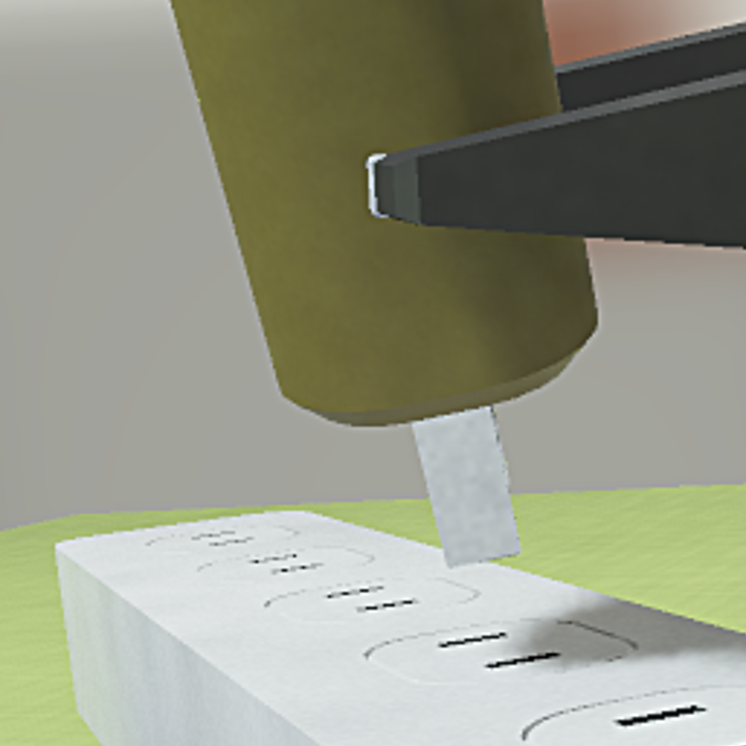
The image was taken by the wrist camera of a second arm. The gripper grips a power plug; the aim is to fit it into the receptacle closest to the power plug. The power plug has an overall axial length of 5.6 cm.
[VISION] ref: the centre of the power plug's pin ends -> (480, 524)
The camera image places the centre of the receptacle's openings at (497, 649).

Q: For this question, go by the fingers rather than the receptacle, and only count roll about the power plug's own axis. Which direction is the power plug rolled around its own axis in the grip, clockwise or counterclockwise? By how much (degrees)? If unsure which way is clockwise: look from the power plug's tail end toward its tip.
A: clockwise, 21°
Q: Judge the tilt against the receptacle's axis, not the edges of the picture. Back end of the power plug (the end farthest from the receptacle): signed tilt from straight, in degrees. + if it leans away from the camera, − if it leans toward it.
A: -21°
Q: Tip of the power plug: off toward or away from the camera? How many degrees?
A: Away, 21°
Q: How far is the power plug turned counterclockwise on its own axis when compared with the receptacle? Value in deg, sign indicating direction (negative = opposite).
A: -20
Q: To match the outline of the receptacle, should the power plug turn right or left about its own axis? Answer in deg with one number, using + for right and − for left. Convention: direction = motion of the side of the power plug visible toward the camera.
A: 20
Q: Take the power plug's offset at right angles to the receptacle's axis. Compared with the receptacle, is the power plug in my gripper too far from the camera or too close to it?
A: It's too close to the camera.
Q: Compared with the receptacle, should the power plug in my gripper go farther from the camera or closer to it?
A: It should go farther from the camera.
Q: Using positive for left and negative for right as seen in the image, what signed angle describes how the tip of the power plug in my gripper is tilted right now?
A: -6°
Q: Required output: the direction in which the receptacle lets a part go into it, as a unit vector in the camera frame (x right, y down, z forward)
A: [0.10, 0.98, 0.15]
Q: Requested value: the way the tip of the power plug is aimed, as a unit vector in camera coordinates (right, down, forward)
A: [0.19, 0.86, 0.48]
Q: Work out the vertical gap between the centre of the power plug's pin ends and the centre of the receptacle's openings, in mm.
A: 12.5 mm
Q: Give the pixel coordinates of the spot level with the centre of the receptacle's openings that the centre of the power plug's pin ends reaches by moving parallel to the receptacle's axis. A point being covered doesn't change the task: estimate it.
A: (494, 666)
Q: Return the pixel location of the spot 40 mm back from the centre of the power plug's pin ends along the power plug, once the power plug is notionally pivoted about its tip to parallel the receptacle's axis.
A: (431, 48)
